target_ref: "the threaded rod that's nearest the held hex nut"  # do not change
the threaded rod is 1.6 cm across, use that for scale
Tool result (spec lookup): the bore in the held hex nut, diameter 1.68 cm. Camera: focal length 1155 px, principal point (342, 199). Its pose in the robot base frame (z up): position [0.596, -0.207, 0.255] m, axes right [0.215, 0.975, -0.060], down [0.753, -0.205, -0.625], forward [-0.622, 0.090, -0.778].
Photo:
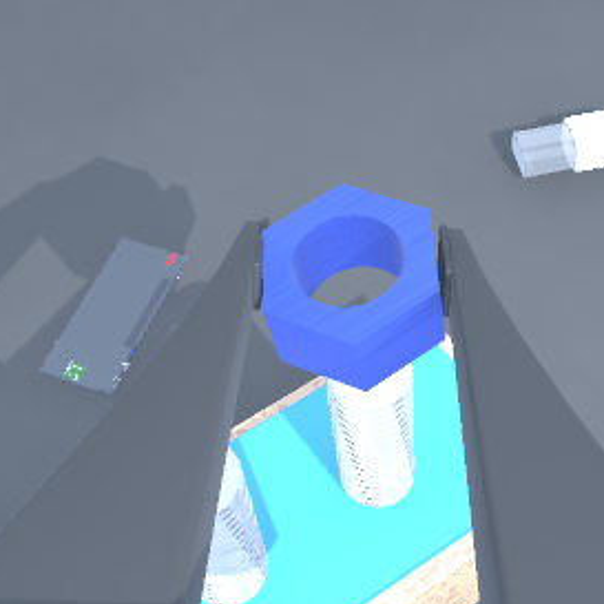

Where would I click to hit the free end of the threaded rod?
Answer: (368, 369)

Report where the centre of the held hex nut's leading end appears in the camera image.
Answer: (359, 310)

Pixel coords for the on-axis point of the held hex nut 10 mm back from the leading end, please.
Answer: (351, 273)

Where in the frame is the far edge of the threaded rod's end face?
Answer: (365, 335)

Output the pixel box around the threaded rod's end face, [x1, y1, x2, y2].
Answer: [328, 334, 409, 405]

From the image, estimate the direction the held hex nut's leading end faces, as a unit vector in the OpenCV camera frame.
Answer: [0.14, 0.62, 0.77]

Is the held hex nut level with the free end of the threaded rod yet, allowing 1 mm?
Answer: no

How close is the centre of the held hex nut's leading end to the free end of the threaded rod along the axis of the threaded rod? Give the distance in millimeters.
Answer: 28.4 mm

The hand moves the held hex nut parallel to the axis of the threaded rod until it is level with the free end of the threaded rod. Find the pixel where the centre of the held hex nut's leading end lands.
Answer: (367, 399)

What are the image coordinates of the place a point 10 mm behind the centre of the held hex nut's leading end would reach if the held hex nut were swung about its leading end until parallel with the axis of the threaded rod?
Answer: (356, 273)

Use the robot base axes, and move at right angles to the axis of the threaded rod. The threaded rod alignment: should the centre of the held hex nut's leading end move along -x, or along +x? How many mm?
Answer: -x, 5.8 mm

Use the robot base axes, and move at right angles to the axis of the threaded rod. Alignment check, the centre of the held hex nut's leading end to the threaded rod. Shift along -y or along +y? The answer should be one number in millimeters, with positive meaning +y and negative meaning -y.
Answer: 1.6

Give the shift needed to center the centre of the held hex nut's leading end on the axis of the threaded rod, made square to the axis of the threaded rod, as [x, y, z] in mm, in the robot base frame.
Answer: [-5.8, 1.6, 0.0]

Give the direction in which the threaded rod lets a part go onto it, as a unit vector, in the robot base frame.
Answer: [0.00, 0.00, -1.00]

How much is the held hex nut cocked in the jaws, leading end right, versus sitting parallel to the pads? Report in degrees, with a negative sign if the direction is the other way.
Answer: 9

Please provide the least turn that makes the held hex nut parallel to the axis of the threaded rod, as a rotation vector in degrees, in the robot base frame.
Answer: [-4, 1, 0]

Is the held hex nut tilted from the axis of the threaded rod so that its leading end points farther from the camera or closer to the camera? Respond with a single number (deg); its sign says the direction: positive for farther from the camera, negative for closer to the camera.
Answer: -1

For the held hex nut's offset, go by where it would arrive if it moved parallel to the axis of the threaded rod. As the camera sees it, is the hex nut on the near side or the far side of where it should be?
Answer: the near side

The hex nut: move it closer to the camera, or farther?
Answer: Farther

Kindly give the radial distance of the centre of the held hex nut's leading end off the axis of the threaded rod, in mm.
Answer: 6.1 mm
